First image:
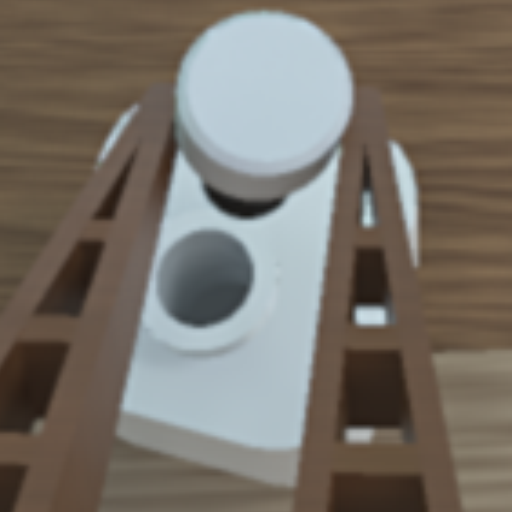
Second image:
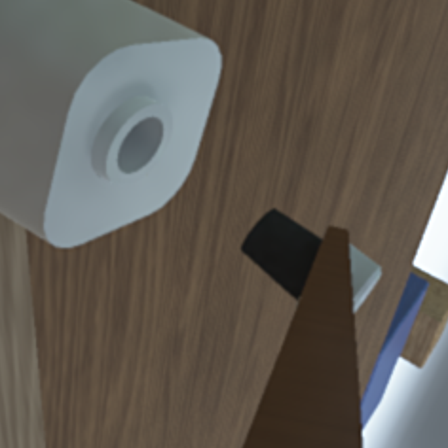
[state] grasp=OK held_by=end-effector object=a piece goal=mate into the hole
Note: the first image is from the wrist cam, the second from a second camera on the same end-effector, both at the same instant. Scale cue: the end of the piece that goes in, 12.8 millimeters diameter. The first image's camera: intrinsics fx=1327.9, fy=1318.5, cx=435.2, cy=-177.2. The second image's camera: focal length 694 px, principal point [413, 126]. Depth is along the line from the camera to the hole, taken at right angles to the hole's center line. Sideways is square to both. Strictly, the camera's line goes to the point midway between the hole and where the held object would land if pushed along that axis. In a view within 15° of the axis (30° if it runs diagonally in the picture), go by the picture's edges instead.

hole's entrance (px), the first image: [204, 277]
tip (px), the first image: [247, 173]
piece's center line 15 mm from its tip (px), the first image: [258, 126]
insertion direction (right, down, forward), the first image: [0.00, 0.58, 0.81]
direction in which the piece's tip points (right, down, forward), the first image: [-0.19, 0.56, 0.81]
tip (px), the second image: [258, 229]
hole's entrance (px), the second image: [141, 145]
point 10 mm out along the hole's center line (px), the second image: [180, 166]
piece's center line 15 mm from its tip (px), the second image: [315, 273]
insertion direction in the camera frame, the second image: [-0.87, -0.43, 0.22]
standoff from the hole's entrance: 28 mm
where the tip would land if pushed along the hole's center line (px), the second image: [151, 169]
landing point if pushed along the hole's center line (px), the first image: [271, 249]

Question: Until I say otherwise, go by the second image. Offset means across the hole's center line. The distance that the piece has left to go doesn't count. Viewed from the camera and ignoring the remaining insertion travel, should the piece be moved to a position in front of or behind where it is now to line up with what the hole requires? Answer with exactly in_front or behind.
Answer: in_front

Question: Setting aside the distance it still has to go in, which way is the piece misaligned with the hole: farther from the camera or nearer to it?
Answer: Farther

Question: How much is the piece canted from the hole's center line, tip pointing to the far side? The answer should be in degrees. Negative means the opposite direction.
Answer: -7

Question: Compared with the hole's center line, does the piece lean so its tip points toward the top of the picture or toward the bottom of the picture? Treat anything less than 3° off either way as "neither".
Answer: up

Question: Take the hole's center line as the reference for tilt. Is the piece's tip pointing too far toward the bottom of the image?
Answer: No

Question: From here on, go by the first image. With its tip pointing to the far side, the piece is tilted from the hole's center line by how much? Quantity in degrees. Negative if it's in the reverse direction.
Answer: 5

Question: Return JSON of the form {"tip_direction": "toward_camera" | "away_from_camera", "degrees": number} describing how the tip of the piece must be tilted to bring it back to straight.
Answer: {"tip_direction": "toward_camera", "degrees": 5}
